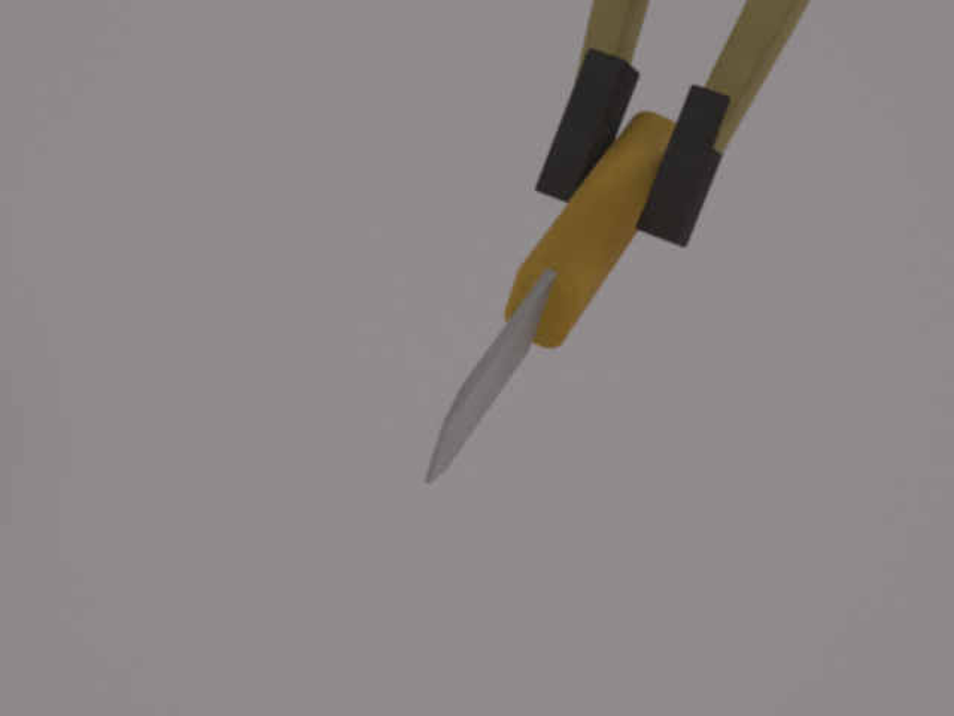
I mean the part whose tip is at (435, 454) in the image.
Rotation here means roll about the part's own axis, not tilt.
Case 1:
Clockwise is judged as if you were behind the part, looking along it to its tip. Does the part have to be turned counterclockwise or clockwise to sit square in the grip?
Clockwise

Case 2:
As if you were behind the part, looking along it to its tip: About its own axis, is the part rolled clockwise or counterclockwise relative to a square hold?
Counterclockwise

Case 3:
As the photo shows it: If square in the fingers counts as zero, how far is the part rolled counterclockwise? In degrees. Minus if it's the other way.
-8

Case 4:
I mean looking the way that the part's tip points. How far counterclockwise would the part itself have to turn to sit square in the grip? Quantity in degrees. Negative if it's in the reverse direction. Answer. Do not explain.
-8
